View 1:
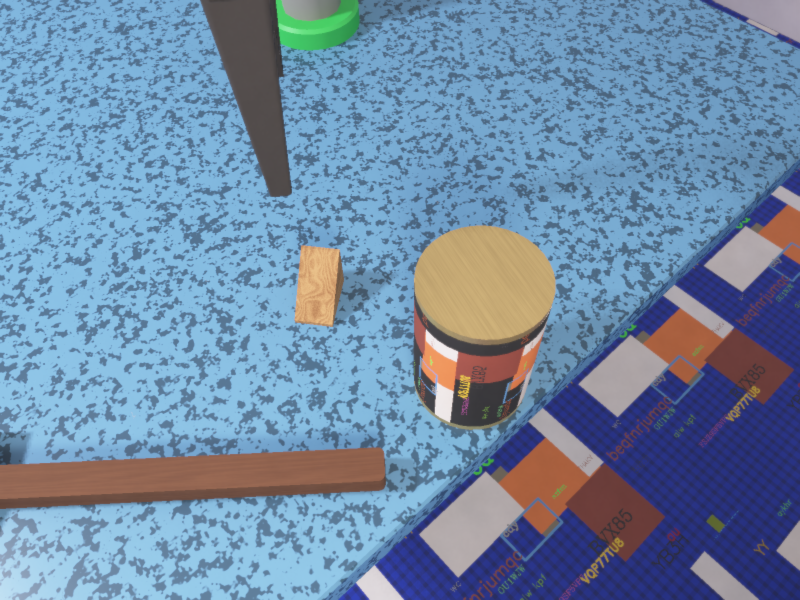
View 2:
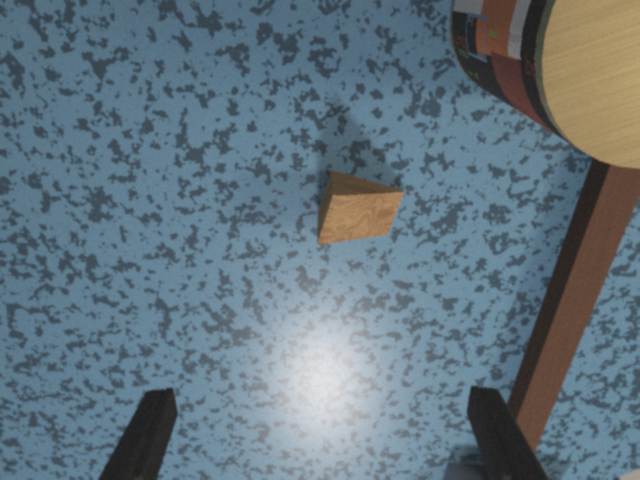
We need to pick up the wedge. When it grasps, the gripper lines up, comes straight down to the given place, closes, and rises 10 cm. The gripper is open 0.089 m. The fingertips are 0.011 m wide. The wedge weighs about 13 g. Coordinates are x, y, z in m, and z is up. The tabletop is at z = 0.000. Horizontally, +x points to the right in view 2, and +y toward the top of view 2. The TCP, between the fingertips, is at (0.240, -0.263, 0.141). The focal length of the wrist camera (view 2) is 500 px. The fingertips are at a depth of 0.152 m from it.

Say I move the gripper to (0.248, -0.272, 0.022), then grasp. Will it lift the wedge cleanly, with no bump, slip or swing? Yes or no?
No

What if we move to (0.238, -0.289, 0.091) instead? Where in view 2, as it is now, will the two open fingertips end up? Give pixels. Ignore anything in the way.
(209, 358) and (422, 357)

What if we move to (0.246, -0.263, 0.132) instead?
(200, 379) and (478, 378)

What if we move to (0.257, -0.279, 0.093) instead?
(253, 342) and (474, 341)
